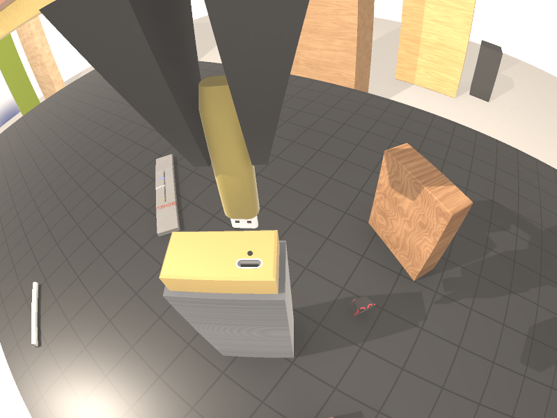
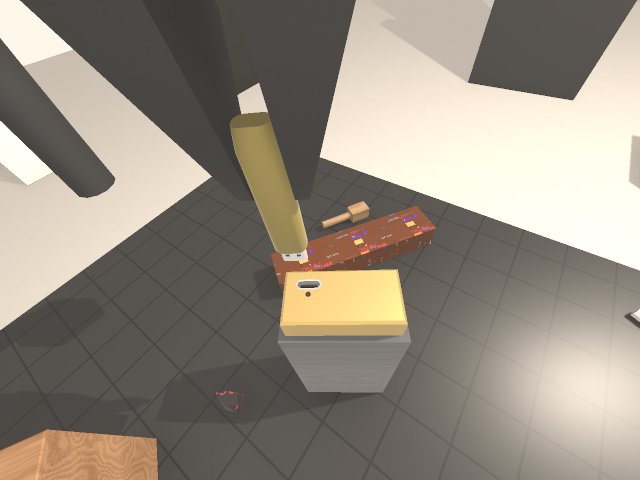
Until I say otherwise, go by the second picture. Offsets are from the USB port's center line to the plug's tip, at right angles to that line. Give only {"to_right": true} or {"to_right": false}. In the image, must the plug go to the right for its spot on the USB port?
{"to_right": true}

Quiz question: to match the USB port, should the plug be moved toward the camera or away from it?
Away from it

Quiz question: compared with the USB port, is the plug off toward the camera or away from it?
Toward it

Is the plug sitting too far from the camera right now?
No

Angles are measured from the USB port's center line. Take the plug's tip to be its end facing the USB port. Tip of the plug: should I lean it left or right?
Left.

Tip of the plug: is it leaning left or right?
Right.

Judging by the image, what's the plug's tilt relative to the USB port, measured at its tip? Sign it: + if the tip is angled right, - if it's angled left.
2°
